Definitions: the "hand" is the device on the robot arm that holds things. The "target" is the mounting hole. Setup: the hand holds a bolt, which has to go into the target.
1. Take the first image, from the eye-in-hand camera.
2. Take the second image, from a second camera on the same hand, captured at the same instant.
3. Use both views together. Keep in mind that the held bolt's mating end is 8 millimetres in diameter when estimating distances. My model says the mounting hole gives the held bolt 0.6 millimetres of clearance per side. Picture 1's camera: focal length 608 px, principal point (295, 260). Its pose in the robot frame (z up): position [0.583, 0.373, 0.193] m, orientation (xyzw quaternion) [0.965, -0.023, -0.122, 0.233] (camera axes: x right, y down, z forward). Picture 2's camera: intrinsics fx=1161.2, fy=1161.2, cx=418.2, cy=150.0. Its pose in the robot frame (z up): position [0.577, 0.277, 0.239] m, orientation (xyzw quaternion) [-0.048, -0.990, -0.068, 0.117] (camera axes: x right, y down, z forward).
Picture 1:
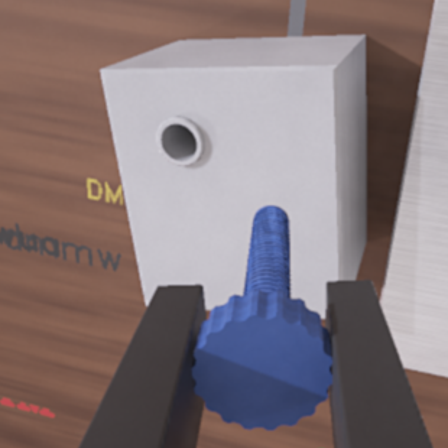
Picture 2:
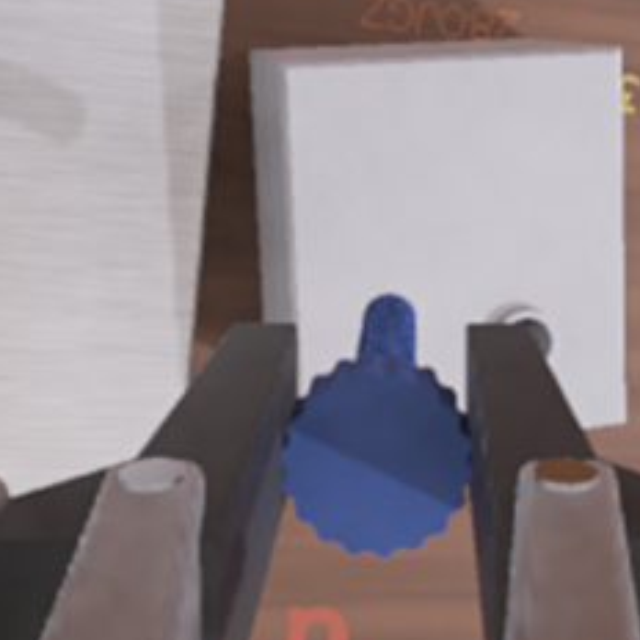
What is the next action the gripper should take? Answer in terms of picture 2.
Tilt the bolt's back end 14 deg right, pivoting on its tip. Shift the bolt 26.6 mm right and 10.7 mm down in the image. Then slide it straight in.
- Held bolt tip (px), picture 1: (271, 221)
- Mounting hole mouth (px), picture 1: (178, 142)
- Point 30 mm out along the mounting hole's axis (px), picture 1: (118, 187)
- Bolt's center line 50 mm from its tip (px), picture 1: (263, 366)
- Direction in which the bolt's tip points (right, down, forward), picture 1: [-0.01, -0.45, 0.89]
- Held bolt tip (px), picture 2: (389, 318)
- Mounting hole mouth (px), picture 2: (526, 344)
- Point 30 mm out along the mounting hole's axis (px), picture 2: (596, 406)
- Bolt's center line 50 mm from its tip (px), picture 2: (377, 457)
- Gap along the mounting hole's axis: 17.0 mm
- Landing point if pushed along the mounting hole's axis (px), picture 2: (366, 290)
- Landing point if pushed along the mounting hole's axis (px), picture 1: (290, 192)
